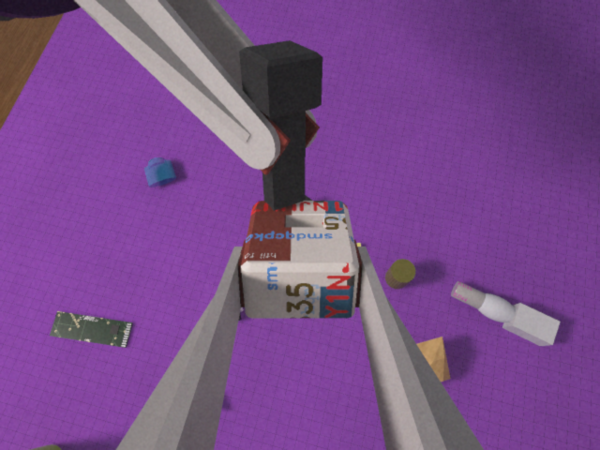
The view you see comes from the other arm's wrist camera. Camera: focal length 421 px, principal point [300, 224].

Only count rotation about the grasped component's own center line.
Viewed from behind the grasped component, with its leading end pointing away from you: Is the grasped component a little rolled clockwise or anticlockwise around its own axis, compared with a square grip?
Clockwise
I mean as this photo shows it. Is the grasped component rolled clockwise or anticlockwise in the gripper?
Clockwise
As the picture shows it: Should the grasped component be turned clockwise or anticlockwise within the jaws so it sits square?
Anticlockwise
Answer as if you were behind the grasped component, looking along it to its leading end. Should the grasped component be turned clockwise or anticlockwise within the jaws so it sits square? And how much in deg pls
Anticlockwise, 25 degrees
